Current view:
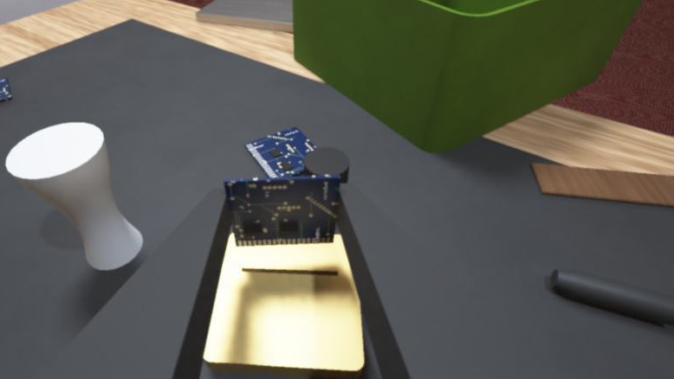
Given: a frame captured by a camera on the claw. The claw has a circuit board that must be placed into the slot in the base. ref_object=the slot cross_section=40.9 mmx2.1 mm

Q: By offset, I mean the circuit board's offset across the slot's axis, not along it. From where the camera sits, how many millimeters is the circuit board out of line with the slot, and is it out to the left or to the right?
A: 1.1 mm, to the left
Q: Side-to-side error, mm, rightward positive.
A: -1.1 mm
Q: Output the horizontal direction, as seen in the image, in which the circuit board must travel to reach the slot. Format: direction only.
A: right
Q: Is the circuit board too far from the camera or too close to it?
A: Too far from the camera, by 6.5 mm.
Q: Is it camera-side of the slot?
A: No.
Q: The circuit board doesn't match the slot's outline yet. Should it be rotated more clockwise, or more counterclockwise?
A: It should be rotated more clockwise.
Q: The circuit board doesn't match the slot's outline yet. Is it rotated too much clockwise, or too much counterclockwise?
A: It's rotated too much counterclockwise.
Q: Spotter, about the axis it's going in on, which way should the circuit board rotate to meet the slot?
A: Clockwise
